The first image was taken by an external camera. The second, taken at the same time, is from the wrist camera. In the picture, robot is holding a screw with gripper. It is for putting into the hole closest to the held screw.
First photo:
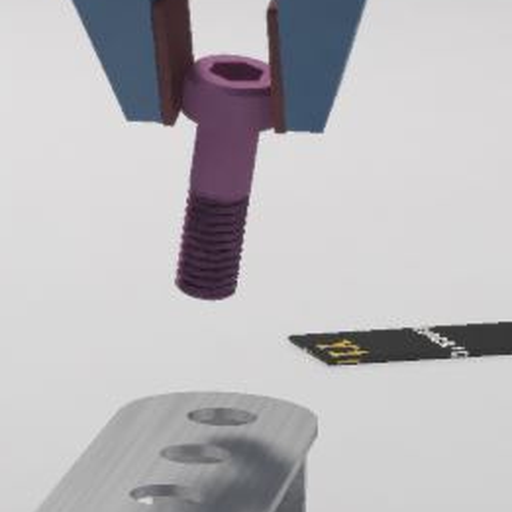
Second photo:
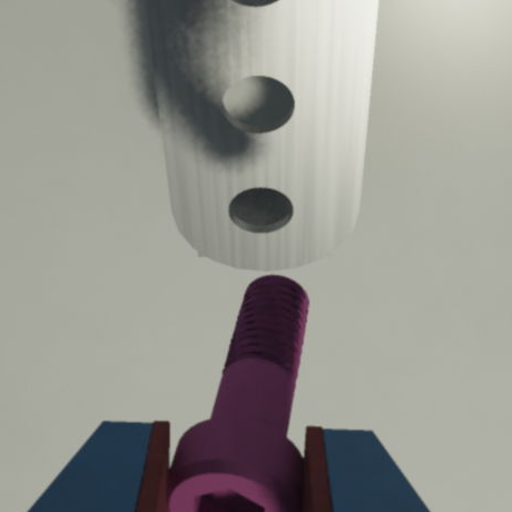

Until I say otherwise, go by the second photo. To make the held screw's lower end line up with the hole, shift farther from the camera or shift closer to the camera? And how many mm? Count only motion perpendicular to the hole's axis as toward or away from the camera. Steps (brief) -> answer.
The second photo: tip at [276, 299], hole at [260, 210]
The first photo: tip at [205, 287], hole at [221, 416]
Let g be the gap along the axis, d the offset away from the second photo's camera, and s the offset to the right in the second photo
s ≈ 2.4 mm
In the second photo it looks 13.1 mm out along the axis: 0.71 g + 0.71 d - 0.01 s = 13.1
In the first photo it looks 20.5 mm out along the axis: 0.96 g + 0.26 d + 0.05 s = 20.5
Solving: g = 22.2 mm, d = -3.8 mm
Answer: farther, 3.8 mm
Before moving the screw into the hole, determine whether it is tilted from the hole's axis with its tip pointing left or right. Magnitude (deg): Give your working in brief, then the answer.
Tip at [276, 299]
30 mm back along its center line: [241, 460]
If it were straight, that would be at [279, 493]
The difference has a component of 37.9 px left
At about 8.36 px/mm, that's 37.9 / 8.36 = 4.5 mm
Its back end leans asin(4.5 / 30) = 9° that way, so its tip points right
Answer: right, 9 degrees
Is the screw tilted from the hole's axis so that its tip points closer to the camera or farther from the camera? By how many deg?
farther, 12 degrees
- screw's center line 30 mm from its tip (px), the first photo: [230, 116]
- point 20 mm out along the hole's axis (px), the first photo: [224, 296]
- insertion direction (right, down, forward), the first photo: [0.02, 0.98, 0.19]
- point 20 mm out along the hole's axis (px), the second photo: [260, 303]
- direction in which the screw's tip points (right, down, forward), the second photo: [0.16, -0.51, 0.85]
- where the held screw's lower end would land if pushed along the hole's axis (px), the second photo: [275, 195]
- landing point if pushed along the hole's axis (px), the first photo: [202, 421]
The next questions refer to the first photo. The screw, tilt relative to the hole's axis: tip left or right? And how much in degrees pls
left, 6 degrees
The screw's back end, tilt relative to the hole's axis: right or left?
right
